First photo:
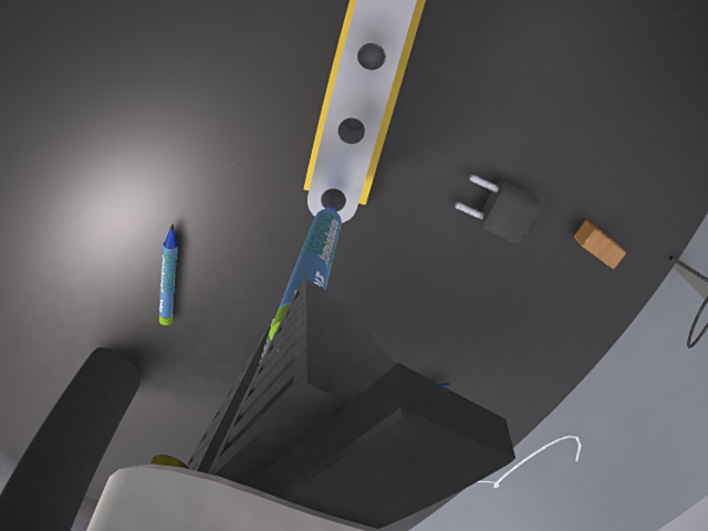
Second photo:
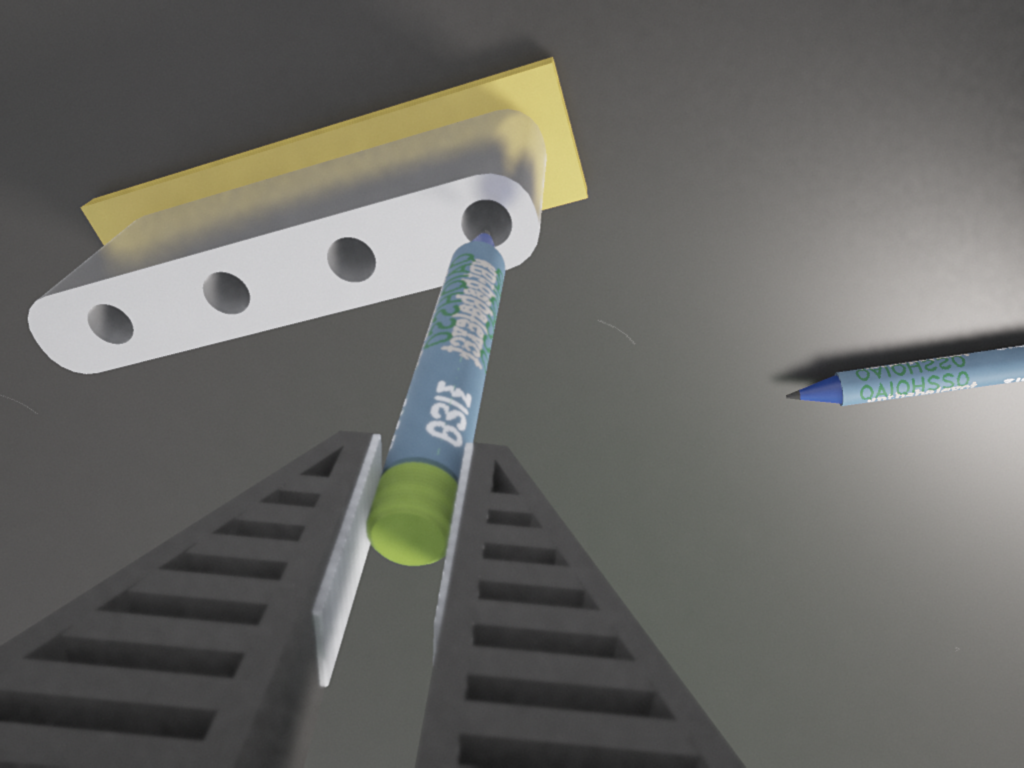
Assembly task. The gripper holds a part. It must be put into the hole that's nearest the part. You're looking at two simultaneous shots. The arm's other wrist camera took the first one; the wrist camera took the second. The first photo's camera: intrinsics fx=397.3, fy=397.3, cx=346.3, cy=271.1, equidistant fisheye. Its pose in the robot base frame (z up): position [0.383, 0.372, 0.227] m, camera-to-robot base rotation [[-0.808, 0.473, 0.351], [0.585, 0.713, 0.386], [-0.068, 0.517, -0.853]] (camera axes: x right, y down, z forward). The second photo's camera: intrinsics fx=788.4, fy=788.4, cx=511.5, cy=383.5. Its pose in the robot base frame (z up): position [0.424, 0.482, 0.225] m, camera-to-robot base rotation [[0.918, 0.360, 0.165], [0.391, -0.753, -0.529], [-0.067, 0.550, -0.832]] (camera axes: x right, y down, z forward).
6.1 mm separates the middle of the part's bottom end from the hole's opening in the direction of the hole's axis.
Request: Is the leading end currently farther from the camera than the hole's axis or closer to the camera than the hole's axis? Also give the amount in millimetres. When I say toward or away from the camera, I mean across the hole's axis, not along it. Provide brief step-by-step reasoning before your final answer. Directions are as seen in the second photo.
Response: The second photo: leading end at (486, 232), hole at (486, 224)
The first photo: leading end at (332, 207), hole at (333, 200)
Let g be the gap along the axis, d the offset away from the second photo's camera, and s the offset to the right in the second photo
s ≈ 0.4 mm
In the second photo it looks 1.7 mm out along the axis: 0.39 g + 0.92 d = 1.7
In the first photo it looks 2.9 mm out along the axis: 0.37 g - 0.46 d + 0.81 s = 2.9
Solving: g = 6.1 mm, d = -0.7 mm
Final answer: closer, 0.7 mm

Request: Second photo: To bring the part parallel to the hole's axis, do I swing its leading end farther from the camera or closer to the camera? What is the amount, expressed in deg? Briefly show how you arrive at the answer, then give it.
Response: If it were straight, the part would be seen about 23° from end-on
It's seen about 25° from end-on
Its rear end leans 25 - 23 = 2° farther from the camera, so its leading end points closer to the camera
Final answer: farther, 2 degrees

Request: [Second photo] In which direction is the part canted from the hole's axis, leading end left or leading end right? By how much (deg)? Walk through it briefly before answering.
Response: Leading end at (486, 232)
50 mm back along its center line: (454, 359)
If it were straight, that would be at (457, 353)
The difference has a component of 2.0 px left
At about 6.2 px/mm, that's 2.0 / 6.2 = 0.3 mm
Its rear end leans asin(0.3 / 50) = 0° that way
Final answer: 0 degrees

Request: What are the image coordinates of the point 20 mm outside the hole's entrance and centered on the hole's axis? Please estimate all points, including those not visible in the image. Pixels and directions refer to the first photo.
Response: (328, 218)

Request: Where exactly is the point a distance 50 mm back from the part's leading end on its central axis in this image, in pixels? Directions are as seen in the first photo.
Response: (315, 261)

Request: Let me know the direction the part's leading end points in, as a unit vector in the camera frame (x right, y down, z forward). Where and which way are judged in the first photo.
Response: [0.08, -0.50, 0.86]

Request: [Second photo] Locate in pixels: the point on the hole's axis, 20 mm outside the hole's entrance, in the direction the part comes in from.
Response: (477, 262)

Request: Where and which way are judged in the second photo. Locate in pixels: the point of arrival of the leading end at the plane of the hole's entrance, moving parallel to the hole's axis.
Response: (489, 221)

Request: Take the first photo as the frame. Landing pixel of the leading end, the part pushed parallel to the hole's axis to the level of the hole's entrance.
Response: (333, 202)
